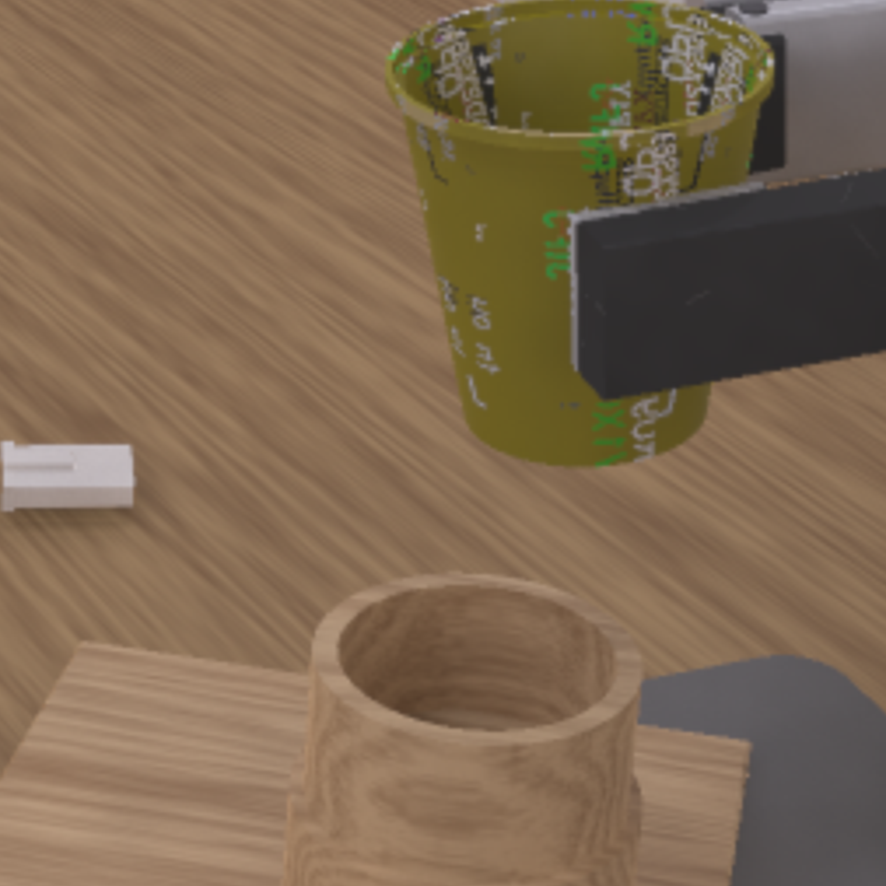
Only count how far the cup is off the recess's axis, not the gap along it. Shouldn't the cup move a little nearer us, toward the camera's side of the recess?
Yes
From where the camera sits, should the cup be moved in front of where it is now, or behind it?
in front
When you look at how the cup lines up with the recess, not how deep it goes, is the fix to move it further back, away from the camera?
No
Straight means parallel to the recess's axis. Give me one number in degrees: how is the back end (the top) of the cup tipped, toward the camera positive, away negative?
+2°
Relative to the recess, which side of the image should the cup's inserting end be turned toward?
Left
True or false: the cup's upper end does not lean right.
true
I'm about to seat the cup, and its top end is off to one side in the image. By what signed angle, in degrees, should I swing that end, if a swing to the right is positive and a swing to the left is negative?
6°
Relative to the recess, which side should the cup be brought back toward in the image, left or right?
Left
